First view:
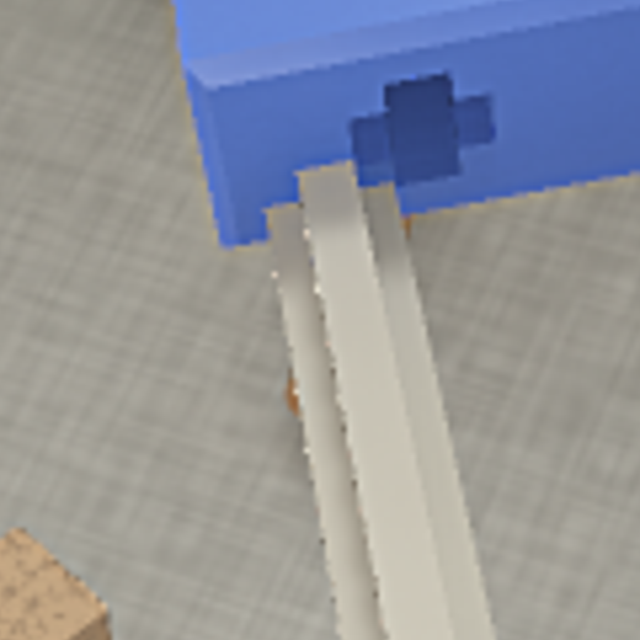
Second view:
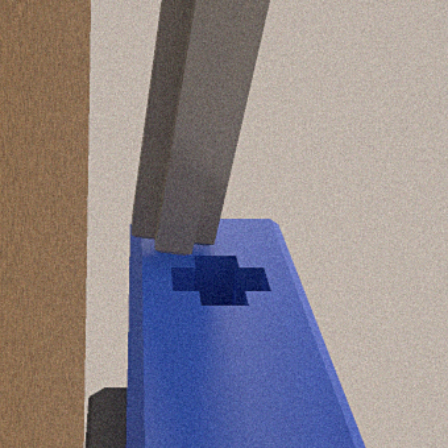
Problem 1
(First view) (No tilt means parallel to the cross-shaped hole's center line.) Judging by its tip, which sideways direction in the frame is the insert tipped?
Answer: Left
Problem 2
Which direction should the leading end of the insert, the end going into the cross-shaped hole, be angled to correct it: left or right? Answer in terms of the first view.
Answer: right
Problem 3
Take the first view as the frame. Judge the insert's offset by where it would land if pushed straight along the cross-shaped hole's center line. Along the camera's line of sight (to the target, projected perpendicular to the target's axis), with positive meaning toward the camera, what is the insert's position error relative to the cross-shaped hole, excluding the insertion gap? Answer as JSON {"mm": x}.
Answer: {"mm": -4.3}
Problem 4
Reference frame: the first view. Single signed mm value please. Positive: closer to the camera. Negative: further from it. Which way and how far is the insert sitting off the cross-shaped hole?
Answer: -4.3
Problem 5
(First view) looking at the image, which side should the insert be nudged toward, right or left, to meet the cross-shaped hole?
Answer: right
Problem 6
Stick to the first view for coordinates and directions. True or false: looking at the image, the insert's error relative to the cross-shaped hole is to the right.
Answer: False
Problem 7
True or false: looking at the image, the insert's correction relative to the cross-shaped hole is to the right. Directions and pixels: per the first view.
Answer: True
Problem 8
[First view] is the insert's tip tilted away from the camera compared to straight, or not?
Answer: yes
